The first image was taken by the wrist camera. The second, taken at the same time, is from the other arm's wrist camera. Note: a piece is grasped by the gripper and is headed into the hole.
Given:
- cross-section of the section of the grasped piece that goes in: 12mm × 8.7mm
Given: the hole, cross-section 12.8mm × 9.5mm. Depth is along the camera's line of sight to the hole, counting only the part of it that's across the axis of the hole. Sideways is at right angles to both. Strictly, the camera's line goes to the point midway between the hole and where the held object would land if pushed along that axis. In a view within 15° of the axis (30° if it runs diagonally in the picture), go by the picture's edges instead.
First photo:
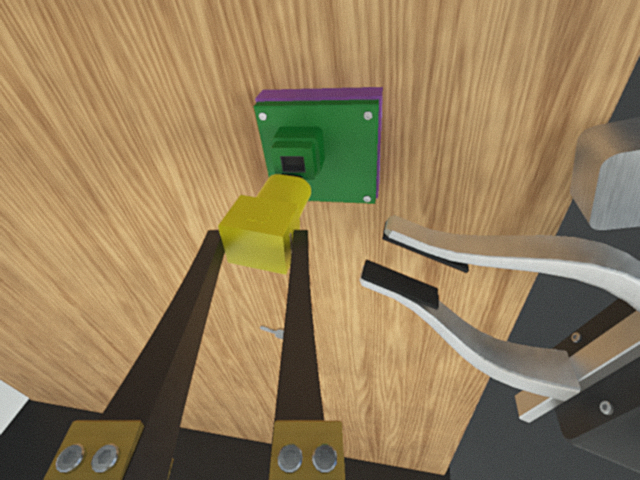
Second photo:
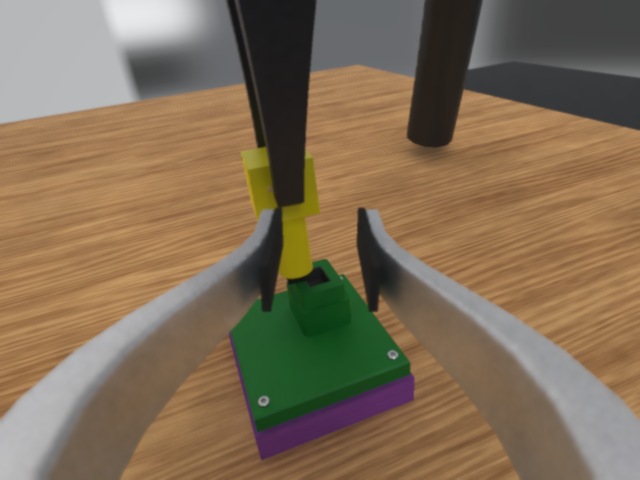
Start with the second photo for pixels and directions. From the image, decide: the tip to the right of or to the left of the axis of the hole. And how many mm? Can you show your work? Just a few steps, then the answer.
Tip at (295, 276), hole at (315, 276)
Gap along the axis ≈ 2.4 mm
Pushed straight in, it lands at (296, 280)
Its miss has a component of 19.7 px to the left
Scale that way ≈ 2.14 px/mm
Offset = 19.7 / 2.14 = 9.2 mm
Final answer: 9.2 mm left
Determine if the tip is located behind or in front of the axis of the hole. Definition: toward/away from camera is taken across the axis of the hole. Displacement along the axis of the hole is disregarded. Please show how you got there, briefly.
The second photo: tip at (295, 276), hole at (315, 276)
The first photo: tip at (292, 180), hole at (292, 164)
Let g be the gap along the axis, d the offset away from the second photo's camera, and s the offset to the right in the second photo
s ≈ -9.2 mm
In the second photo it looks 0.9 mm out along the axis: 0.81 g + 0.58 d + 0.02 s = 0.9
In the first photo it looks 3.8 mm across the axis (right is positive): -0.97 d - 0.26 s = 3.8
Solving: g = 2.4 mm, d = -1.5 mm
Final answer: in front
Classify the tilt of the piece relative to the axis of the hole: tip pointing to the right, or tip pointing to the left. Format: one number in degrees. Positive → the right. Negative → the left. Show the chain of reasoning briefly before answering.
Tip at (295, 276)
30 mm back along its center line: (285, 217)
If it were straight, that would be at (286, 219)
The difference has a component of 1.3 px to the left
At about 2.34 px/mm, that's 1.3 / 2.34 = 0.6 mm
Its rear end leans asin(0.6 / 30) = 1° that way, so its tip points to the right
Final answer: 1
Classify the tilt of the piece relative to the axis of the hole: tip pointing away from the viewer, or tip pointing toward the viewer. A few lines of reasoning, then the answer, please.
Tip at (295, 276)
30 mm back along its center line: (285, 217)
If it were straight, that would be at (286, 219)
The difference has a component of 2.4 px away from the viewer
At about 1.07 px/mm, that's 2.4 / 1.07 = 2.2 mm
Its rear end leans asin(2.2 / 30) = 4° that way, so its tip points toward the viewer
Final answer: toward
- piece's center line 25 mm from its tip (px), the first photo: (278, 206)
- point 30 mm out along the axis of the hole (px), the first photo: (278, 195)
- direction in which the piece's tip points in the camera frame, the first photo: [0.26, -0.65, 0.72]
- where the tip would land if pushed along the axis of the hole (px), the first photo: (293, 178)
